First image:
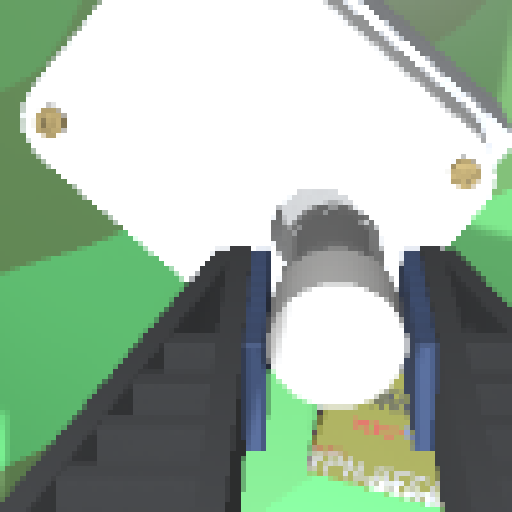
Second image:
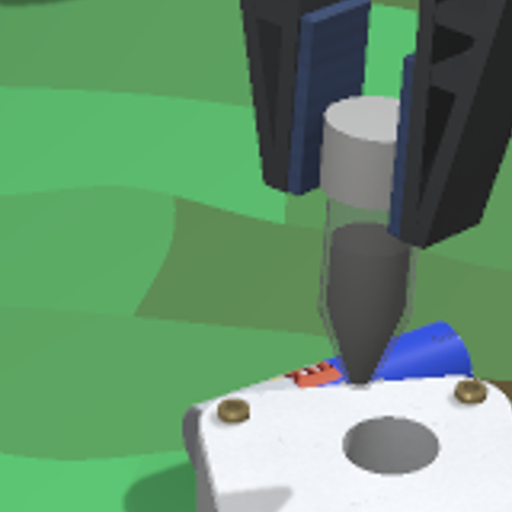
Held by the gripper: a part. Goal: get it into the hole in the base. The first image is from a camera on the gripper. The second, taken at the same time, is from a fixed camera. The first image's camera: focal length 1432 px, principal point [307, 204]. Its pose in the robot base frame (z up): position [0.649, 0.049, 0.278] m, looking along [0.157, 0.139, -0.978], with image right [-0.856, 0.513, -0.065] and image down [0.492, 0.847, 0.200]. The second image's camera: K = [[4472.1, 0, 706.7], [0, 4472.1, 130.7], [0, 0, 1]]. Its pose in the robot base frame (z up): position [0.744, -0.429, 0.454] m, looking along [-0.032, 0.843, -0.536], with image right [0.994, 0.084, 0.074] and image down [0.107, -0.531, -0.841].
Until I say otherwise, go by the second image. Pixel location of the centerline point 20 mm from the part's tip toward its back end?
[369, 257]
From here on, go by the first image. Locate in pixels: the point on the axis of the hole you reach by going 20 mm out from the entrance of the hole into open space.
[309, 263]
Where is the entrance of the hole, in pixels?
[318, 231]
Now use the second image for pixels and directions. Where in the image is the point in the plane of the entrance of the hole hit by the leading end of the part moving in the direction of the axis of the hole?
[355, 453]
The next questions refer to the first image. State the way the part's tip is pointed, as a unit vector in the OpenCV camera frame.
[0.00, -0.35, 0.94]
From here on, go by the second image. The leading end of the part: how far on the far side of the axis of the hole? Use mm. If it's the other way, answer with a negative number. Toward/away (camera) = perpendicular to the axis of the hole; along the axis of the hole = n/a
-2.2
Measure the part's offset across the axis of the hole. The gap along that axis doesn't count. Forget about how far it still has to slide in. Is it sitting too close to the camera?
Yes
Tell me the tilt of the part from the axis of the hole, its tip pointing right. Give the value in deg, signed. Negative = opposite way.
-3
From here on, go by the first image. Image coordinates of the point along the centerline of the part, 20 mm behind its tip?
[334, 273]
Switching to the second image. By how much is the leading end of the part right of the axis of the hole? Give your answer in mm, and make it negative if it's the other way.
-5.0
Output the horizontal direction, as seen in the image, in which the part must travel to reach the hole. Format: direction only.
right
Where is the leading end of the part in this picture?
[358, 385]
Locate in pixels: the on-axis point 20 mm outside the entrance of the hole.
[395, 331]
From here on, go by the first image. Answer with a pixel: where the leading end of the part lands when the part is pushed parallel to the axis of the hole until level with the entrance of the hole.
[335, 200]
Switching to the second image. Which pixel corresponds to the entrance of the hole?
[390, 445]
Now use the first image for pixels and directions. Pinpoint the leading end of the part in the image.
[331, 217]
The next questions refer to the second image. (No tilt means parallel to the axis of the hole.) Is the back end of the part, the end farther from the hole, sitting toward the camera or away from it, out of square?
Away from it
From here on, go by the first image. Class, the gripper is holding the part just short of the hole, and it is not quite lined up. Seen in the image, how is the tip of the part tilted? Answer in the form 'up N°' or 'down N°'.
up 9°
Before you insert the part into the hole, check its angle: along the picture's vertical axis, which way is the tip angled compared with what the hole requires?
Up
